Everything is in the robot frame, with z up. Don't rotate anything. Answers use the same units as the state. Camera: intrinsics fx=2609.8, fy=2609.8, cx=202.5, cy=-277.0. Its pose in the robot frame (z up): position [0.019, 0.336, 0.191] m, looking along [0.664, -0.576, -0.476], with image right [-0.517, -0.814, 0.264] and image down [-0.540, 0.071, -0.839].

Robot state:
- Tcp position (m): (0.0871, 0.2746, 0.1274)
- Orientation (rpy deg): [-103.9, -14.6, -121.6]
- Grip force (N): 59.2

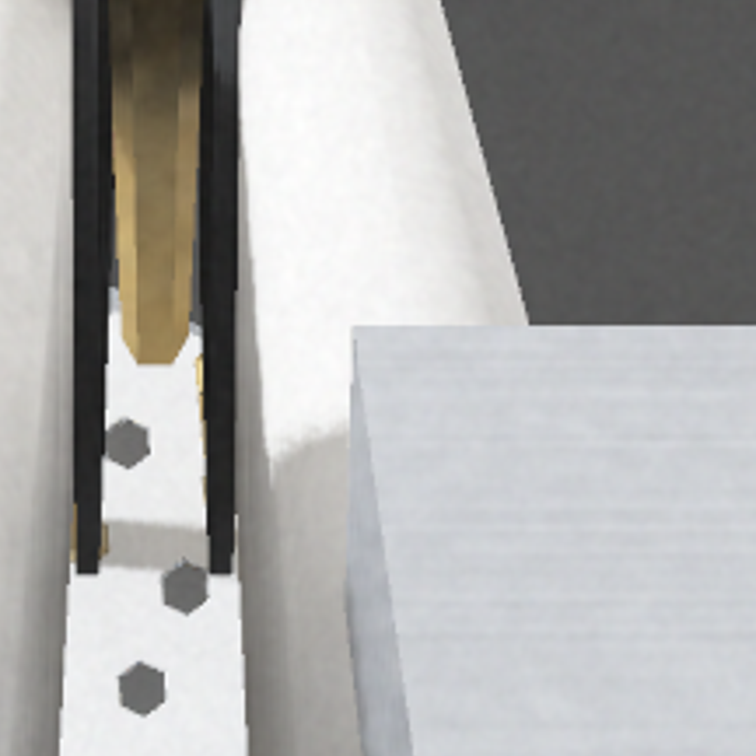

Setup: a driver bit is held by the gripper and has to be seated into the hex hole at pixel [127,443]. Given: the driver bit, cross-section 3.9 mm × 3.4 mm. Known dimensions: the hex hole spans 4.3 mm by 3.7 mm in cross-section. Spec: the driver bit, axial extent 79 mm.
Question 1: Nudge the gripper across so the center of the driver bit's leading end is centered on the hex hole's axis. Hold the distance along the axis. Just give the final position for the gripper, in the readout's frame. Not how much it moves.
(0.0902, 0.2777, 0.1270)
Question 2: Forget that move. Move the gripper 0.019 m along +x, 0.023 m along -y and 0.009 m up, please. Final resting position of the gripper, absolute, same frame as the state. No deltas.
(0.1061, 0.2516, 0.1364)
